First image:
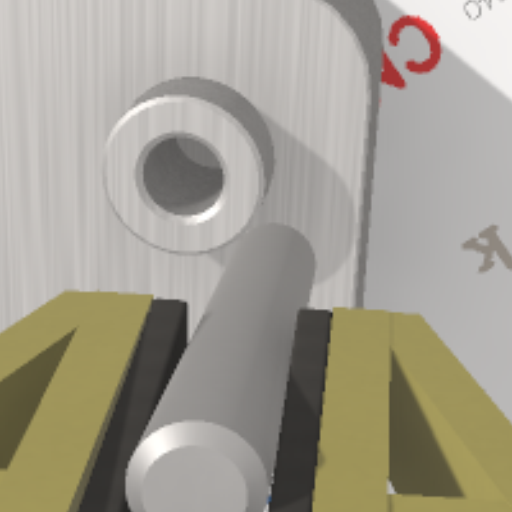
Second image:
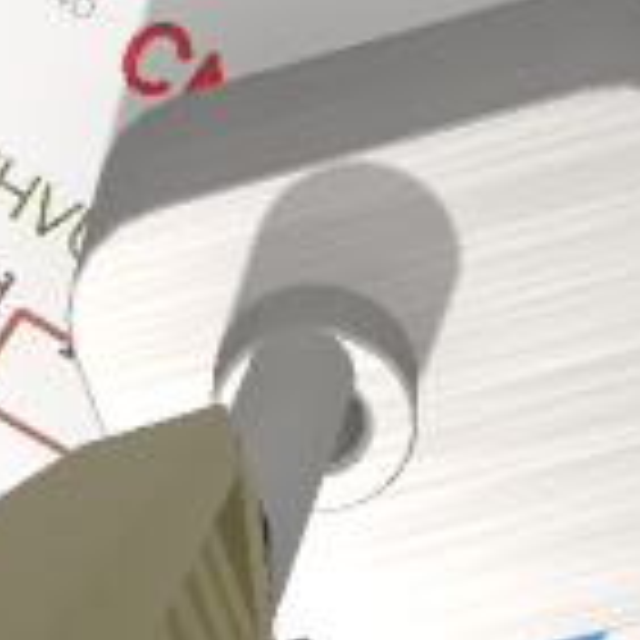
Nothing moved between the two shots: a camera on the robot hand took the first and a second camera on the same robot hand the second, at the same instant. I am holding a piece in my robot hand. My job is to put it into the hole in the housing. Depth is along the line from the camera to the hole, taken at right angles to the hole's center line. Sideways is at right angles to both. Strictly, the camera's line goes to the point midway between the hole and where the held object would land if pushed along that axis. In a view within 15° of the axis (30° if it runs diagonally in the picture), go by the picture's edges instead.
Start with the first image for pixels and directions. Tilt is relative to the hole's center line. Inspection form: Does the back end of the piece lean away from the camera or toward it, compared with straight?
The back end leans 8° toward the camera.

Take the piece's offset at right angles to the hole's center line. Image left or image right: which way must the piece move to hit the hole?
Image left
